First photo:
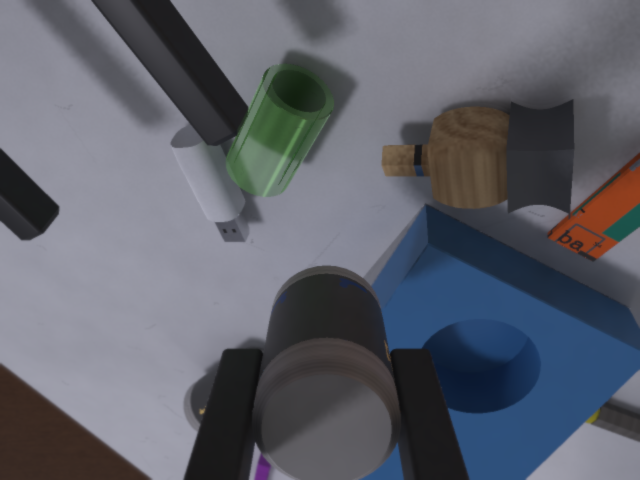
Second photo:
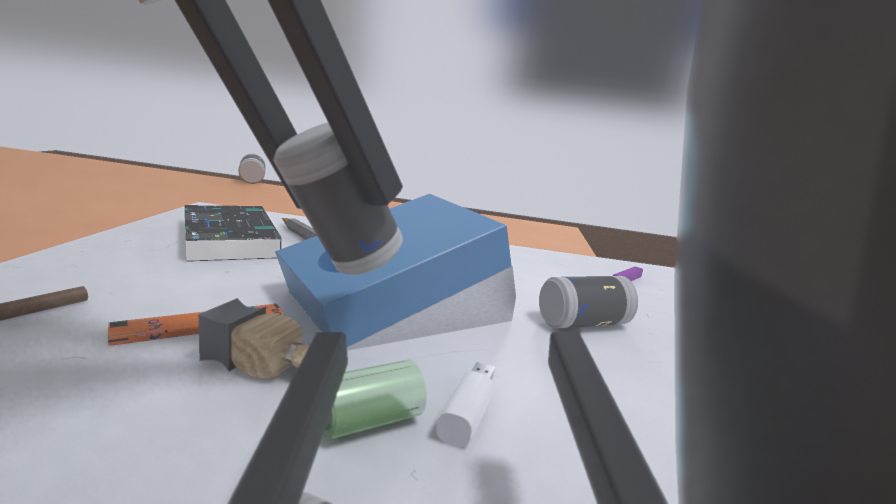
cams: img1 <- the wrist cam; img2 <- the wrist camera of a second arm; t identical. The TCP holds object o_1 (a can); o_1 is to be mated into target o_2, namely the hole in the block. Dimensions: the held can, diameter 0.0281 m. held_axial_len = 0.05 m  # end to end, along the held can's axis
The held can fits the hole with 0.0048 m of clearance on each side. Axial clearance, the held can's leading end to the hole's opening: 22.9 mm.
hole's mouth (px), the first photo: (477, 368)
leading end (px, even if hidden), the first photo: (326, 313)
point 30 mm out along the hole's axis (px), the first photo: (488, 442)
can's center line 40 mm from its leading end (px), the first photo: (326, 400)
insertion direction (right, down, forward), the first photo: [0.10, -0.49, 0.86]
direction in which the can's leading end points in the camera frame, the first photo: [0.00, -0.33, 0.94]
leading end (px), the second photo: (371, 254)
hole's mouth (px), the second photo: (354, 253)
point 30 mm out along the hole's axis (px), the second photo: (339, 198)
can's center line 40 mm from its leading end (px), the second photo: (323, 163)
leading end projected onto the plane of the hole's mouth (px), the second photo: (383, 304)
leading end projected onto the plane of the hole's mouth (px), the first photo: (334, 266)

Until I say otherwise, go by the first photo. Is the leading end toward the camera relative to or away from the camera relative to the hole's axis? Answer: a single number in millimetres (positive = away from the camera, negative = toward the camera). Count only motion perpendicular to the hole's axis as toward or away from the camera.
-37.1

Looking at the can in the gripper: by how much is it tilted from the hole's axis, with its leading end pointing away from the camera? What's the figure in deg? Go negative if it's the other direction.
10

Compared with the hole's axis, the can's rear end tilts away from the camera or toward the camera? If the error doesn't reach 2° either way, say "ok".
toward

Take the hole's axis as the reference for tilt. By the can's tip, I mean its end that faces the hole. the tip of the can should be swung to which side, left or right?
right

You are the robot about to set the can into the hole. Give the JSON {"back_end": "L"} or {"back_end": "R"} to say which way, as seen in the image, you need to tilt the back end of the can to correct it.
{"back_end": "L"}

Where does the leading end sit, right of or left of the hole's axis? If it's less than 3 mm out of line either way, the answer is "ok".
left

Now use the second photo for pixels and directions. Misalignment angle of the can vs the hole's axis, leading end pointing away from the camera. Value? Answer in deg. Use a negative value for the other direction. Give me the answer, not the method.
3

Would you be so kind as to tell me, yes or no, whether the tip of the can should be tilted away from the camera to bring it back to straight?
No
